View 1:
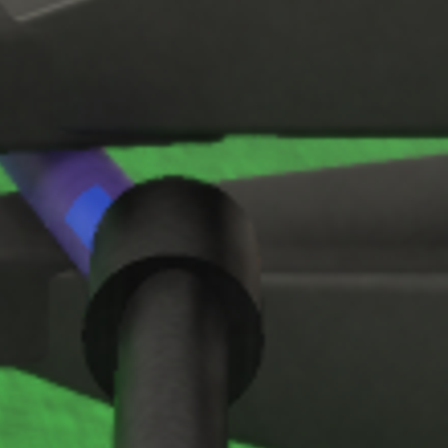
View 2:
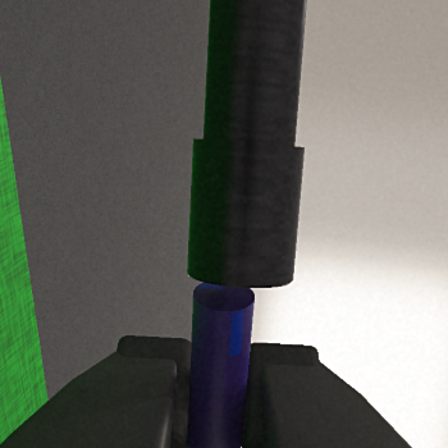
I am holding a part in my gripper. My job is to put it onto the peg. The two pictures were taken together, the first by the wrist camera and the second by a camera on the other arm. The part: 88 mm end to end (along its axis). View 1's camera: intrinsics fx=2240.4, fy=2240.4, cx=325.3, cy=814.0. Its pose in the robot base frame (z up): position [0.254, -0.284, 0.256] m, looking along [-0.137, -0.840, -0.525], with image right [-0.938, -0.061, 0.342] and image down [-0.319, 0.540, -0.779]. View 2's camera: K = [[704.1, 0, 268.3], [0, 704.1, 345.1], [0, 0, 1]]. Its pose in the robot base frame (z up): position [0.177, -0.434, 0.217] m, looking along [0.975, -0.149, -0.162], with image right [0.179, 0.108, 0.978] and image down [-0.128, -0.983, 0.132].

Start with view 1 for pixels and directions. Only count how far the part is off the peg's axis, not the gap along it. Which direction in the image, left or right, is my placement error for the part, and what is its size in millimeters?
Right, 1.9 mm
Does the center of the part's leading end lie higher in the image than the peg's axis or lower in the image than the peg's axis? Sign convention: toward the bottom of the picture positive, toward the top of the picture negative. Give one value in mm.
-1.5
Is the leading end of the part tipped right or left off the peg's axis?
Right
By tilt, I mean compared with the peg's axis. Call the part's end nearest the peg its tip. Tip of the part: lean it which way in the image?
Left
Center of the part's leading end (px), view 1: (175, 256)
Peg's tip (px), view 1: (136, 262)
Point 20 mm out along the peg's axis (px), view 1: (233, 379)
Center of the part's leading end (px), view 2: (240, 278)
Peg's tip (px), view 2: (224, 294)
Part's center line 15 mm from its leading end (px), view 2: (249, 139)
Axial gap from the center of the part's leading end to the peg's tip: 3.3 mm
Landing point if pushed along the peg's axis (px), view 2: (238, 303)
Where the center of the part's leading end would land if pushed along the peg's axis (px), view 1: (160, 238)
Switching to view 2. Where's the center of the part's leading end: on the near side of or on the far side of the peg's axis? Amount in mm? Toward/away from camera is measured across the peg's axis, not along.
1.7 mm to the near side
